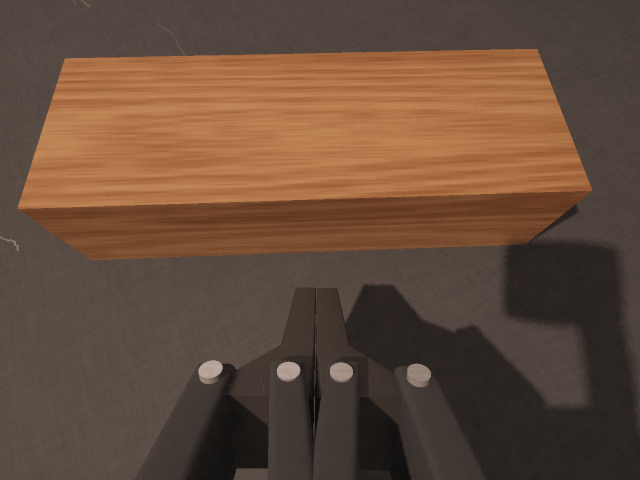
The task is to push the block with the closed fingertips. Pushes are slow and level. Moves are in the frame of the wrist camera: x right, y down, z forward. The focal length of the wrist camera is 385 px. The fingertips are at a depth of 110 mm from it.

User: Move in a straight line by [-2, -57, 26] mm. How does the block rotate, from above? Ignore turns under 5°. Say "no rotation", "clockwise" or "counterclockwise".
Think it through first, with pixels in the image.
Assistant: The push goes from [315, 320] to [310, 144].
In the image, it goes mostly up.
The center of mass is at [308, 156]. Projected to the push's height, it's at [308, 133].
The push's line passes through the center of mass.
Pushing up, through the center of mass, slides it with almost no turn.
Answer: no rotation

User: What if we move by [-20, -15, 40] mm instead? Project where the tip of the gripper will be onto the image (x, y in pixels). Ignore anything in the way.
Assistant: [265, 259]

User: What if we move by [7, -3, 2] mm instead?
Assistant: [340, 308]

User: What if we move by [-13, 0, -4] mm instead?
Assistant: [269, 323]

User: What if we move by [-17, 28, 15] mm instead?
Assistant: [264, 396]

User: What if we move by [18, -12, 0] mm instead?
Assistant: [378, 278]
